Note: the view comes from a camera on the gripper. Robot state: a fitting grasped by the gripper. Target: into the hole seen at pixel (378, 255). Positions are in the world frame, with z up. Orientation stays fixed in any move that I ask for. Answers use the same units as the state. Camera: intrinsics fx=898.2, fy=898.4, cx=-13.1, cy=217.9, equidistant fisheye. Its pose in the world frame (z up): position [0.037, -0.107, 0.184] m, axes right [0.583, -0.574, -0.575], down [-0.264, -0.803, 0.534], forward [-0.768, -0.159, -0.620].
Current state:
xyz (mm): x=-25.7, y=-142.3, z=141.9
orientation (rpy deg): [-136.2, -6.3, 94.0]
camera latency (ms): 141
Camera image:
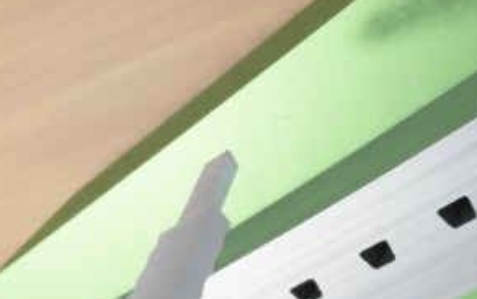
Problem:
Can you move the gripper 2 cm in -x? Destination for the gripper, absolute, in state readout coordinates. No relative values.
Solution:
x=-45.7, y=-142.3, z=141.9
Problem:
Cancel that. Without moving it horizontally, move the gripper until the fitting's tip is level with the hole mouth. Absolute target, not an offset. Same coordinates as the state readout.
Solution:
x=-25.7, y=-142.3, z=137.9
